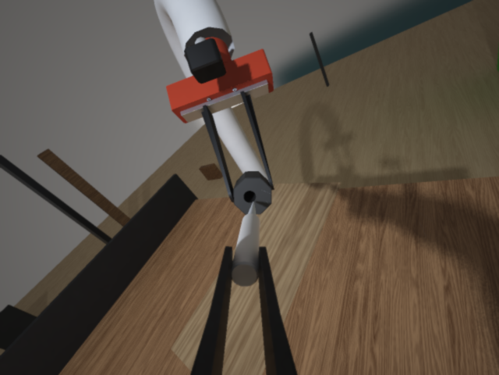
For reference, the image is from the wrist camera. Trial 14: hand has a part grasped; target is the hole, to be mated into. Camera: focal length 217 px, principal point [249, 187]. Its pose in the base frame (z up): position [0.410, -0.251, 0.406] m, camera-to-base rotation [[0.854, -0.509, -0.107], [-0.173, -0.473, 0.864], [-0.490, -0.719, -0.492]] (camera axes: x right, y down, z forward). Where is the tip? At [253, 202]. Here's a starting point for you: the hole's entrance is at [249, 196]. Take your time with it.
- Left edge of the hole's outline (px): [243, 196]
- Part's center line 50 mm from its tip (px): [251, 219]
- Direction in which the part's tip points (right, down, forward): [0.06, -0.22, 0.97]
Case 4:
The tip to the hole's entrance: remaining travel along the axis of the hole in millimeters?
Unclear when looking along the axis: probably 0 to 19 mm. A side view would settle it.
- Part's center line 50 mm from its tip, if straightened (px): [254, 217]
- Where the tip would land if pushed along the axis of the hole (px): [253, 201]
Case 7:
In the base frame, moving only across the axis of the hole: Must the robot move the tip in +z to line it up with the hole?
Yes
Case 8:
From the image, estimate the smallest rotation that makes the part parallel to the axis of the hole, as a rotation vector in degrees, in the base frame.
[0, 1, 3]
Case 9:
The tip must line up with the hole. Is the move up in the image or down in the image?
Up
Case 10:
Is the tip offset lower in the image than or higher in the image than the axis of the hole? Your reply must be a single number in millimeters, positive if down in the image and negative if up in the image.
5.1
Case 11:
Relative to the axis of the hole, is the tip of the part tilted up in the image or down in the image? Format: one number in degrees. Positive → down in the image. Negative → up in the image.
-2
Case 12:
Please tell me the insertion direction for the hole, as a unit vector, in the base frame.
[0.00, 0.94, -0.34]
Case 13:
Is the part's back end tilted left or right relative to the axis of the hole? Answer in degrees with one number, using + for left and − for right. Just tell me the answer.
3
